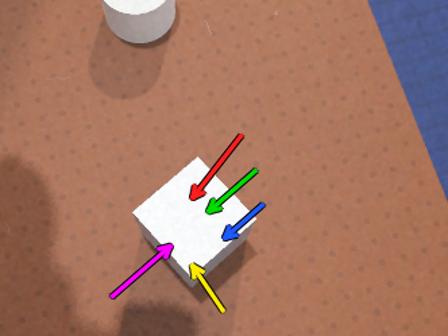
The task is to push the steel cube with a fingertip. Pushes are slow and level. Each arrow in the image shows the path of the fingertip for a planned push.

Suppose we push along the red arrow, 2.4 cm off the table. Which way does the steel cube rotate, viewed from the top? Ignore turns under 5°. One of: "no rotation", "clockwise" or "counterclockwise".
counterclockwise

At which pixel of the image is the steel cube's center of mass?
(194, 226)

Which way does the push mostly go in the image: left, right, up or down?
down
